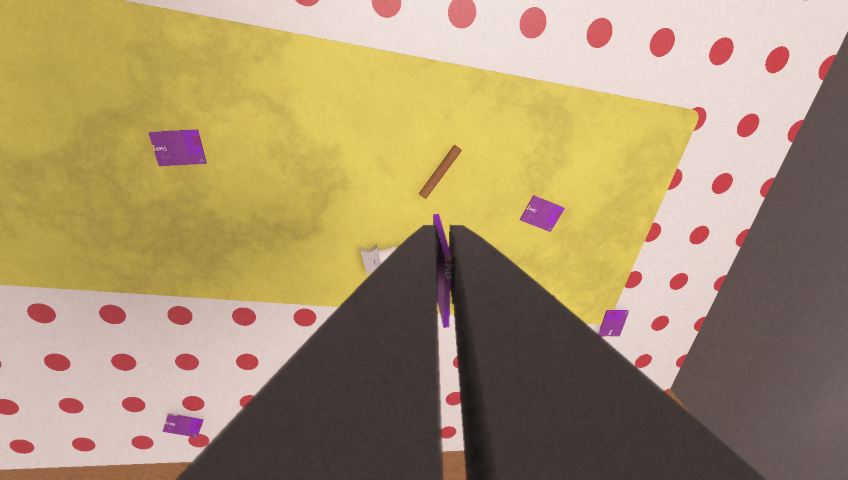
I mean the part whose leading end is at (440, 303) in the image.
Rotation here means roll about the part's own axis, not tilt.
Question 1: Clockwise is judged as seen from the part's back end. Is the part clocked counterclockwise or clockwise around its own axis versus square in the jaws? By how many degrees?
8.6° counterclockwise
